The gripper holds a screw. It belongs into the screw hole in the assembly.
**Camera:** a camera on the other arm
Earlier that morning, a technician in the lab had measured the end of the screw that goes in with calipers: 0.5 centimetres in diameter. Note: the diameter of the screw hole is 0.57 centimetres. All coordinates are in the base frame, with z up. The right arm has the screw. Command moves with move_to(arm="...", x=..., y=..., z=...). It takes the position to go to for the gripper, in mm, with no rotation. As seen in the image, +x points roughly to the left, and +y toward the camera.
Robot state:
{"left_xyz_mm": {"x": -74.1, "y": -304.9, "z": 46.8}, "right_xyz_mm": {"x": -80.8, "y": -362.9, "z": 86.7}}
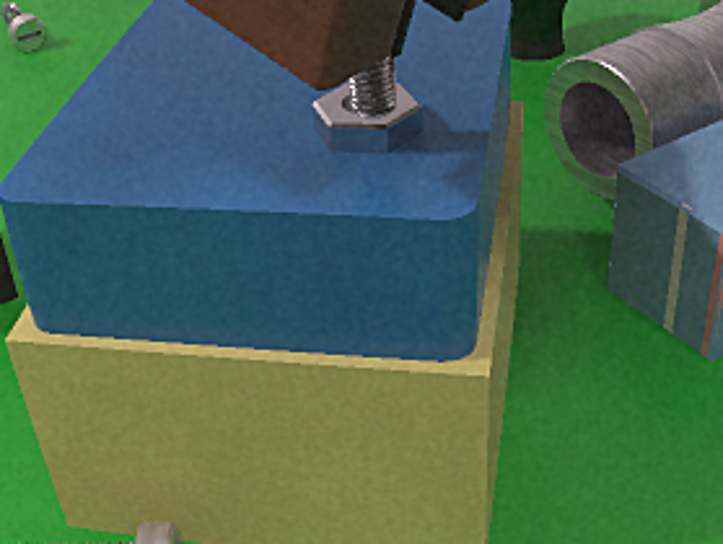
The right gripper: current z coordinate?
86.7 mm
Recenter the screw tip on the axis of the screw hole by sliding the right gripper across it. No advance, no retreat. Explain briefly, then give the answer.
Now at {"x": -80.8, "y": -362.9, "z": 86.7}
Move by {"x": 1.0, "y": -4.3, "z": 0.0}
x: -80.8 + 1.0 = -79.8
y: -362.9 - 4.3 = -367.2
z: 86.7 + 0.0 = 86.7
Answer: move_to(arm="right", x=-79.8, y=-367.2, z=86.7)
